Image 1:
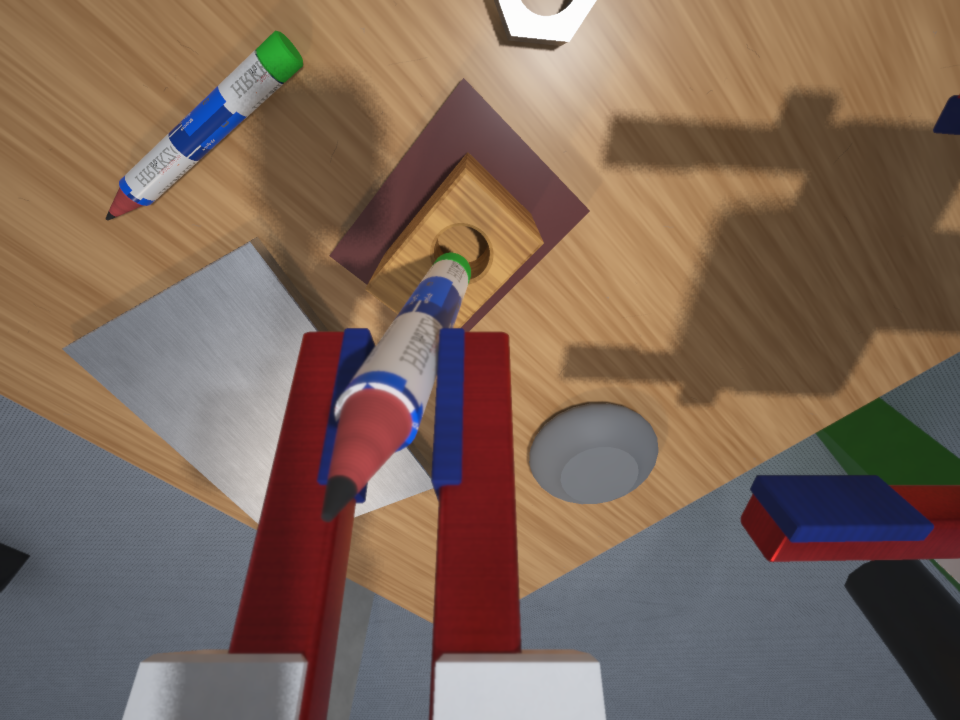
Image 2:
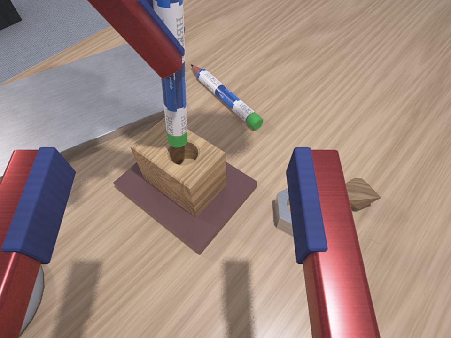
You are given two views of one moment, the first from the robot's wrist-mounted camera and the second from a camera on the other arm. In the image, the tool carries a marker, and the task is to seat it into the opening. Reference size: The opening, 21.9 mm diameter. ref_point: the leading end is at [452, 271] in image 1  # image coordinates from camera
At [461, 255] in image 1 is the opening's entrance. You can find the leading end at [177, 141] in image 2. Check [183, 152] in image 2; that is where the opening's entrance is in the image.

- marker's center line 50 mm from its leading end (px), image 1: [428, 317]
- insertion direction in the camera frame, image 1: [-0.01, -0.51, 0.86]
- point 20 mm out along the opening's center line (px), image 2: [179, 134]
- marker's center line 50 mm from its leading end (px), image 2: [173, 83]
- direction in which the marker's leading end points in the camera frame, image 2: [-0.07, 0.63, 0.78]
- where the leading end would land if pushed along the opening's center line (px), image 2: [179, 148]
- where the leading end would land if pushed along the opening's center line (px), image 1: [453, 263]
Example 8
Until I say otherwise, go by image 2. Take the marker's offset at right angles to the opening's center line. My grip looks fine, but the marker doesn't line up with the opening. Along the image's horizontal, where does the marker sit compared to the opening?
To the left of it.
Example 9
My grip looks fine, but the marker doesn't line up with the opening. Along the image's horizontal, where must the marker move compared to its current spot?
To the right of it.
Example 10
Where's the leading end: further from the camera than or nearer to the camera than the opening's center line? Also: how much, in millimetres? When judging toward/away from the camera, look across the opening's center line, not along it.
further, 3.9 mm
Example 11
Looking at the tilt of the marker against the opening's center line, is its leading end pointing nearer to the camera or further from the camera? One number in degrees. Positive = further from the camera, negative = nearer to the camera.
-3.5
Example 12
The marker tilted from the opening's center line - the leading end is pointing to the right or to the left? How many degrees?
left, 6.2°
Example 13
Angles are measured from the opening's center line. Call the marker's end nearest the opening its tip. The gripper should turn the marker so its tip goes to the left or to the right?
So the tip goes to the right.
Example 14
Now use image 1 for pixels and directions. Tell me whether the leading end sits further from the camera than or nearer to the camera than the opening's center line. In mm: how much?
further, 3.6 mm
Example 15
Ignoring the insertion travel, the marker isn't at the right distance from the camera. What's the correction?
Bring it closer to the camera.
